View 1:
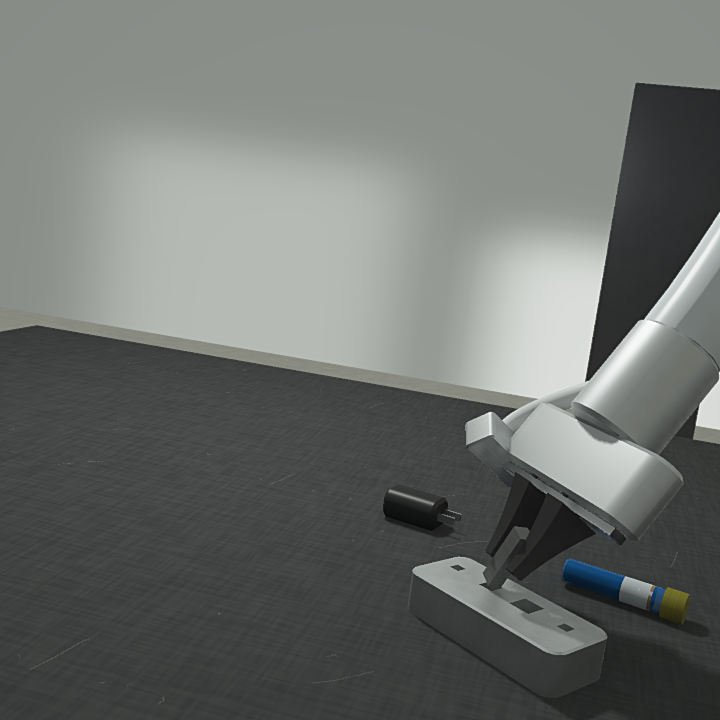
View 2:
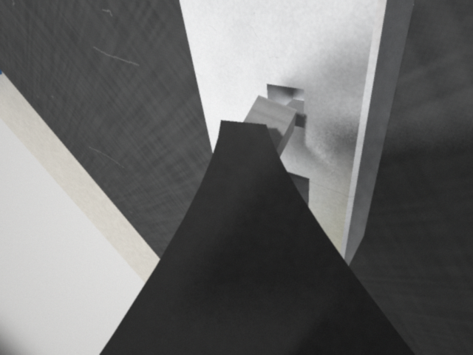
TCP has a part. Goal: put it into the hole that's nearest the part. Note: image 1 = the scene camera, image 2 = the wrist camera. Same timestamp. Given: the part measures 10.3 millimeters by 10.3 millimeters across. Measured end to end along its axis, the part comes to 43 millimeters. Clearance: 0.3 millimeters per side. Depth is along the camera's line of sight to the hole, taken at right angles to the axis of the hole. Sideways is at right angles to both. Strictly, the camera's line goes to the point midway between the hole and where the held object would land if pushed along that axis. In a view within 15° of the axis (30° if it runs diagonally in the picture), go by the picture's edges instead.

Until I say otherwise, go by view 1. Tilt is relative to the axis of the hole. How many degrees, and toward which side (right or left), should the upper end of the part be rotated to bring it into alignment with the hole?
20° to the left
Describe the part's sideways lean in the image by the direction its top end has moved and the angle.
Right, 20°
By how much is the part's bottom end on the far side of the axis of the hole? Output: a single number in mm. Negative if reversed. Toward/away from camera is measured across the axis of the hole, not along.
-0.1
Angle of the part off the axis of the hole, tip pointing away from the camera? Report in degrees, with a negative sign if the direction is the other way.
17
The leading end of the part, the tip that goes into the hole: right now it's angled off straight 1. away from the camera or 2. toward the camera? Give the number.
1
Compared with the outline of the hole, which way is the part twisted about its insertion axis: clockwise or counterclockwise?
It's twisted clockwise.
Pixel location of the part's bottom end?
[492, 579]
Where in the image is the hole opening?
[490, 586]
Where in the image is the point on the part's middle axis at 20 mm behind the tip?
[506, 558]
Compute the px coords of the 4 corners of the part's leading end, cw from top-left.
[482, 573], [495, 574], [501, 586], [488, 585]
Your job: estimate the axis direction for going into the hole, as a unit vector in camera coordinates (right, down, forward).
[-0.12, 0.98, 0.18]
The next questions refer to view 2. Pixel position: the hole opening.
[285, 105]
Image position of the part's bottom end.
[276, 113]
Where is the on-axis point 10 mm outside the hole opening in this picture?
[265, 123]
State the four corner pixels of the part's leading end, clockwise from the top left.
[258, 94], [297, 109], [293, 130], [259, 116]
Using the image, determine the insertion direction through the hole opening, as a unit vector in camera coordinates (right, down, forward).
[0.59, -0.57, 0.58]
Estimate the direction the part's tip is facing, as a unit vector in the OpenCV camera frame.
[0.47, -0.85, 0.25]
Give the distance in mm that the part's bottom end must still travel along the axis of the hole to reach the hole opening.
4.3 mm
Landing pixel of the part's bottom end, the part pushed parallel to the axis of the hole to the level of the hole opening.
[285, 106]
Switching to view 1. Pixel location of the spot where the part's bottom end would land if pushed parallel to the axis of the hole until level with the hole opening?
[491, 586]
